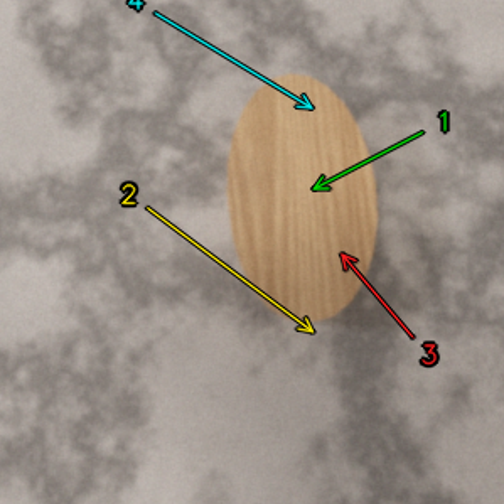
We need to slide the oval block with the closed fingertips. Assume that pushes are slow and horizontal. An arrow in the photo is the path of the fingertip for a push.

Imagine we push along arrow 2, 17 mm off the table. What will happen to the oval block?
It slides, and turns counterclockwise by about 25° (seen from above).
